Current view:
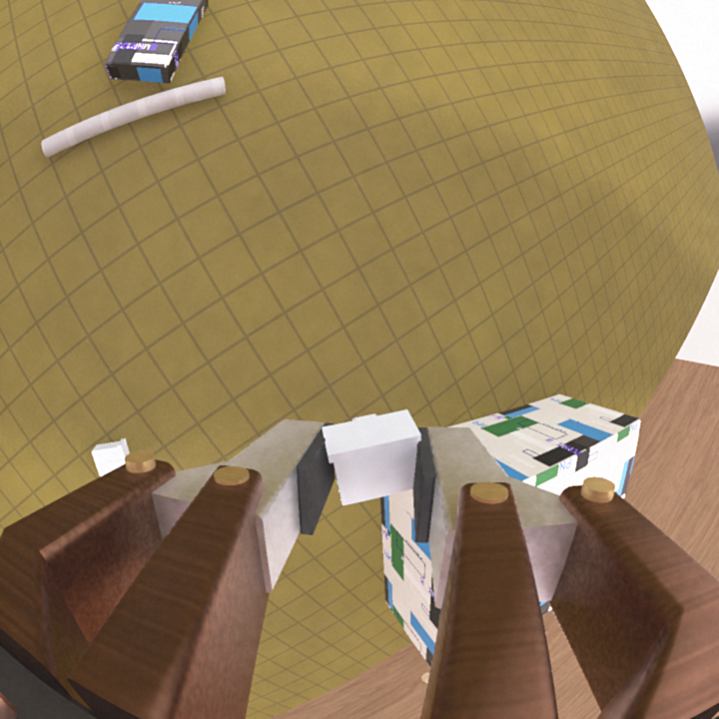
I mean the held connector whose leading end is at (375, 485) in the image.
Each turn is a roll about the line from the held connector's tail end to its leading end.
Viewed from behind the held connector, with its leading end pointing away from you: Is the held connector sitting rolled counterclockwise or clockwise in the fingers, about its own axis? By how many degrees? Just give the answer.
18.4 degrees counterclockwise
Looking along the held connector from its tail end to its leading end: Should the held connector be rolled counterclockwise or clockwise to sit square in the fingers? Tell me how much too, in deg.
18.4 degrees clockwise
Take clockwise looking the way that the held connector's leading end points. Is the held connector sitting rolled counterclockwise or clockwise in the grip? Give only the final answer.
Counterclockwise
